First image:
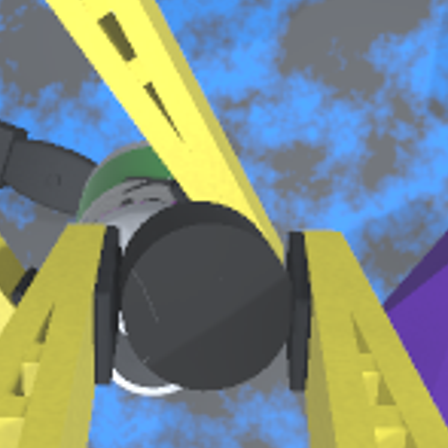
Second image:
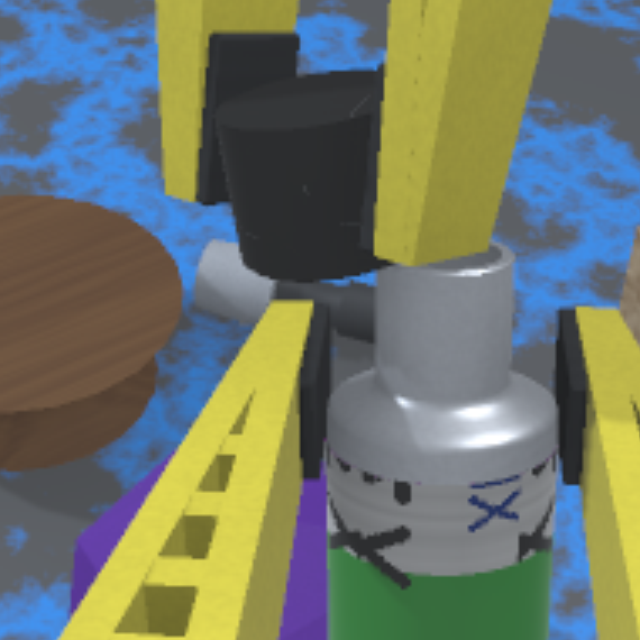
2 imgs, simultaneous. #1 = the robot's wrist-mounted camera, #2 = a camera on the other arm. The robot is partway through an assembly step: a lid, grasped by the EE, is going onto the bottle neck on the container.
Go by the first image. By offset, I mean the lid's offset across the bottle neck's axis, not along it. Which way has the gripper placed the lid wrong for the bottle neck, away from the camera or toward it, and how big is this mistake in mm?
Toward the camera, 10 mm.
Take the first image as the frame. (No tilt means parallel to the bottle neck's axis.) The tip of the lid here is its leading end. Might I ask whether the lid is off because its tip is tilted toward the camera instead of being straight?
No
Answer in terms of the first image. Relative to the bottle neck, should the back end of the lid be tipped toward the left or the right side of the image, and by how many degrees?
Toward the left side, 4 degrees
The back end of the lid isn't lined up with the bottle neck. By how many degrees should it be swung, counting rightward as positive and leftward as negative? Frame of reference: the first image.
-4°
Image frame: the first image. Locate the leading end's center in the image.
[197, 277]
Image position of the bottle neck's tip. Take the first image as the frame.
[152, 347]
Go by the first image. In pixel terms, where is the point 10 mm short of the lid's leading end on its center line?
[205, 299]
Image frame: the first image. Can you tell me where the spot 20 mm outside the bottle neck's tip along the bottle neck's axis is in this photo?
[150, 430]
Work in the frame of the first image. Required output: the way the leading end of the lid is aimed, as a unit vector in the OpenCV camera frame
[-0.11, -0.10, 0.99]
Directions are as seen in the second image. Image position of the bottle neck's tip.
[445, 252]
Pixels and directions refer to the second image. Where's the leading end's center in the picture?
[337, 243]
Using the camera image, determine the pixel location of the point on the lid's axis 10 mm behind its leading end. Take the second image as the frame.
[320, 141]
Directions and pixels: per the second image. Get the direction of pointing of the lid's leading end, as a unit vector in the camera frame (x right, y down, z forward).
[0.12, 0.94, 0.32]
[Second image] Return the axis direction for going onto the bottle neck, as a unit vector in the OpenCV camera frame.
[-0.02, 0.97, 0.23]
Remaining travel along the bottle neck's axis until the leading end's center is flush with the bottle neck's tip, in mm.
2 mm
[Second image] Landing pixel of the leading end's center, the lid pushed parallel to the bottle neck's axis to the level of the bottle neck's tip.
[337, 265]
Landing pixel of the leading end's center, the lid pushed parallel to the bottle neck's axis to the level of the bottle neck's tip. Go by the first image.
[196, 270]
